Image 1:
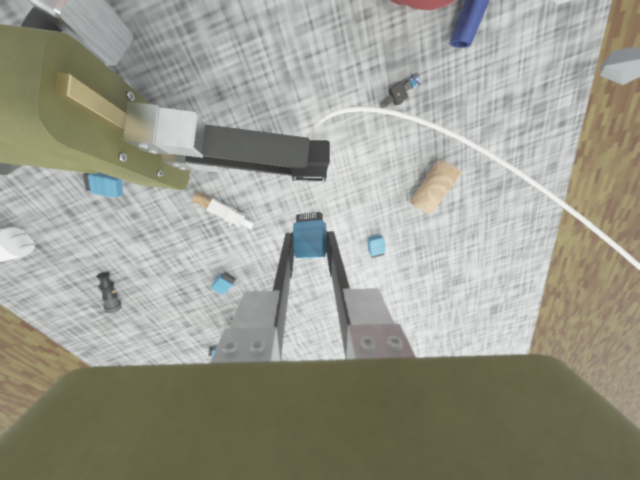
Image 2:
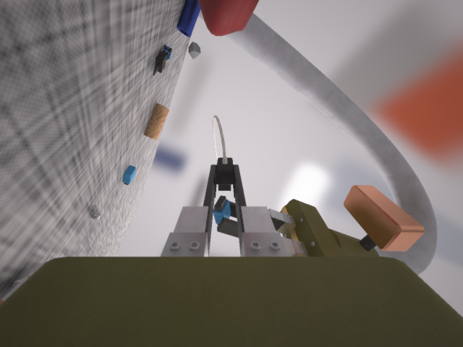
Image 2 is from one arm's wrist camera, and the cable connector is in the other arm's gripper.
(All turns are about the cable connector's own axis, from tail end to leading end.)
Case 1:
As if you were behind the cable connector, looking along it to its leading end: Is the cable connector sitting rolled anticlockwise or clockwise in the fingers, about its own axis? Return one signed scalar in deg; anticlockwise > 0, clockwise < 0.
21

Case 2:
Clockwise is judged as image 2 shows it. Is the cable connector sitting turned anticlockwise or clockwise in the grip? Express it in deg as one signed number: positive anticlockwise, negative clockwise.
-21

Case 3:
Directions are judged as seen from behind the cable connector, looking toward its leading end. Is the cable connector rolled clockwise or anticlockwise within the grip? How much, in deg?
21 deg anticlockwise

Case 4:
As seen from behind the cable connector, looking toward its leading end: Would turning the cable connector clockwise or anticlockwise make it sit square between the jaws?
Clockwise
